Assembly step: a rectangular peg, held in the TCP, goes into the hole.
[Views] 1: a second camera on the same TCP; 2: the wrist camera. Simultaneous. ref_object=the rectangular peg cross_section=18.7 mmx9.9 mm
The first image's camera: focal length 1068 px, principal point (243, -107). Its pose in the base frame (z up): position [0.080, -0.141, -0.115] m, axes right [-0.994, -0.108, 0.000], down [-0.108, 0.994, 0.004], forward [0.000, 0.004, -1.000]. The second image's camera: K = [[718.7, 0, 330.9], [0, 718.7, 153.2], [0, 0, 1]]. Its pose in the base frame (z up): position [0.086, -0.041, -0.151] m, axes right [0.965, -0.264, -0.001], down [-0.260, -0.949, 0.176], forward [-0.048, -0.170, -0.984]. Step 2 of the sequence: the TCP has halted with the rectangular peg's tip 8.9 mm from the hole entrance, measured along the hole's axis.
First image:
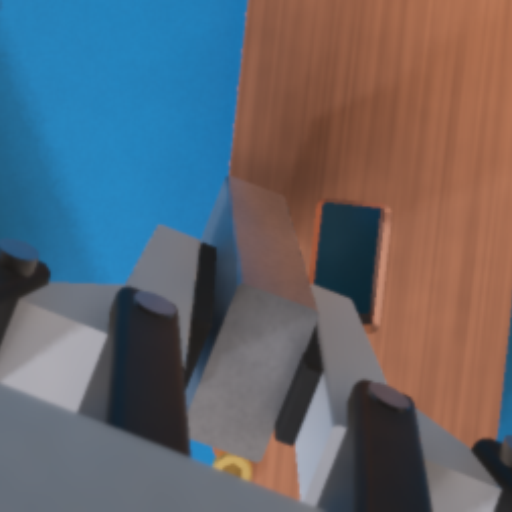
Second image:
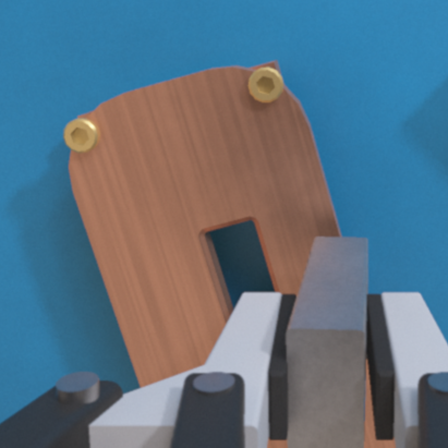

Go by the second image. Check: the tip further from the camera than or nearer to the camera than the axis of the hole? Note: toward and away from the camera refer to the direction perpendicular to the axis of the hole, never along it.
Nearer
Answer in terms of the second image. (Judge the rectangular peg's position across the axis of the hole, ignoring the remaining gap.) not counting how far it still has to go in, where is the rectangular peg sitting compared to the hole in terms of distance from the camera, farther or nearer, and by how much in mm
nearer, 3.7 mm
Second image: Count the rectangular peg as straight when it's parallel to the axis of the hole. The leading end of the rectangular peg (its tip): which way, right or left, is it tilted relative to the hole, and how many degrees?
Right, 3°
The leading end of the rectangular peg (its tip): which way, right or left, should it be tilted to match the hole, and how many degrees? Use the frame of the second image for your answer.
Left, 3°
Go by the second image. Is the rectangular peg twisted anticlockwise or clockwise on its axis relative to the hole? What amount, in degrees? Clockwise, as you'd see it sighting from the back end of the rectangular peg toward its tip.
Clockwise, 15°
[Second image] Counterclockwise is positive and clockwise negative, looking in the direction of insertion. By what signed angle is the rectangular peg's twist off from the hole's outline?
-15°
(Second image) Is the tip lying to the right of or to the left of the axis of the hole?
Right
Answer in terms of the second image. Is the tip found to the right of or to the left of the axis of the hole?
Right
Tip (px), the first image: (234, 242)
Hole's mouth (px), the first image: (348, 265)
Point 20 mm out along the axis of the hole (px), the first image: (362, 315)
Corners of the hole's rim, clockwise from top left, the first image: (323, 203), (386, 210), (373, 328), (310, 321)
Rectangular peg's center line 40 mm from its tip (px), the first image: (249, 369)
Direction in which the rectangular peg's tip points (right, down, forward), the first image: [-0.05, -0.03, 1.00]
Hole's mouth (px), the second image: (241, 272)
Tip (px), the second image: (340, 286)
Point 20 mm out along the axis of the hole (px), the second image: (226, 312)
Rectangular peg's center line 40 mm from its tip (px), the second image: (326, 394)
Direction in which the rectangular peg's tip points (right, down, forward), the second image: [0.06, -0.17, 0.98]
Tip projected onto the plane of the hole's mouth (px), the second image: (340, 270)
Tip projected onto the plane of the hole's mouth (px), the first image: (234, 224)
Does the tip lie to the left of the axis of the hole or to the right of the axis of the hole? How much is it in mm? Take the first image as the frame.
Left, 17.1 mm
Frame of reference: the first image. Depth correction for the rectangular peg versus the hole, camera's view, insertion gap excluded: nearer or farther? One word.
farther
